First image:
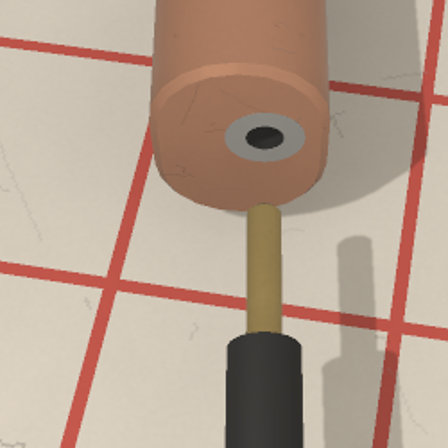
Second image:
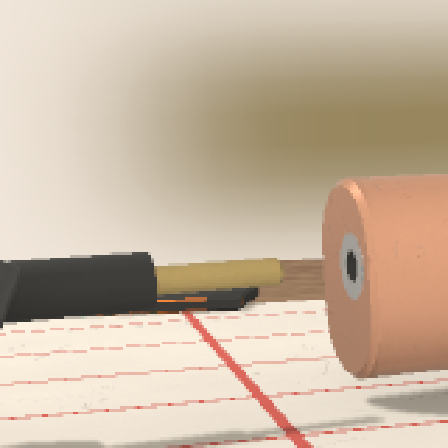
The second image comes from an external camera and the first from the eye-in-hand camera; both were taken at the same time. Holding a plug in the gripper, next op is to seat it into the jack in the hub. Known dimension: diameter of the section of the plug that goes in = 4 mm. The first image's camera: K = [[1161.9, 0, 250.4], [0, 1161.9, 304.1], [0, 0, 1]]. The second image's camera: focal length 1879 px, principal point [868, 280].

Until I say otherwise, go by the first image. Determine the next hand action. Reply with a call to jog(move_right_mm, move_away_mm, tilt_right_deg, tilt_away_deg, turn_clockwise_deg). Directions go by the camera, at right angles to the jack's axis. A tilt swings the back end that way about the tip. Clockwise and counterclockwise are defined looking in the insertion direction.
jog(0.1, 0.1, 0, 0, 0)
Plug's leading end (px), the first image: [264, 209]
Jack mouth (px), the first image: [264, 137]
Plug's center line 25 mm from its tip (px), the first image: [264, 408]
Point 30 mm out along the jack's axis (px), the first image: [265, 363]
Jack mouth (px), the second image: [352, 266]
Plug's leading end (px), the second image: [280, 271]
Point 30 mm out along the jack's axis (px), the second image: [136, 283]
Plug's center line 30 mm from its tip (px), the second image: [55, 288]
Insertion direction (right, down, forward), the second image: [0.82, -0.08, 0.56]
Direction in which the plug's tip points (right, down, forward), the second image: [0.82, -0.08, 0.56]
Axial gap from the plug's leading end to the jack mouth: 10 mm
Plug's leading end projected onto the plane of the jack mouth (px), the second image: [351, 265]
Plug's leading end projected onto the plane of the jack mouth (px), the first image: [263, 137]

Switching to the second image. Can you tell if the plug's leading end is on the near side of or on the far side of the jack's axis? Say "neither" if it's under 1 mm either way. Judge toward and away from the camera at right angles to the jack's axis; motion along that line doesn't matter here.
neither
